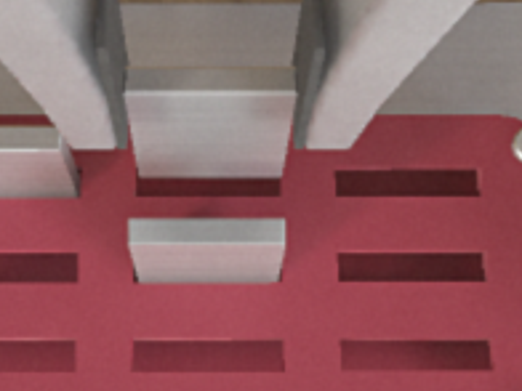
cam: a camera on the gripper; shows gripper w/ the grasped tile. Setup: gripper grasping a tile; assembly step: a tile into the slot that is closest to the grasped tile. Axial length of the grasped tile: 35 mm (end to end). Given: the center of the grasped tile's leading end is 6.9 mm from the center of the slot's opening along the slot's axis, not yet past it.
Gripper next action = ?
It's lined up and straight, so guide it straight in.
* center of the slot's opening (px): (208, 181)
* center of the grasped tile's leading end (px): (210, 165)
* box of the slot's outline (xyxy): [135, 165, 281, 197]
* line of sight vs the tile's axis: 17°
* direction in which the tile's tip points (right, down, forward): [0.00, 0.31, 0.95]
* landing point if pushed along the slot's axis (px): (210, 179)
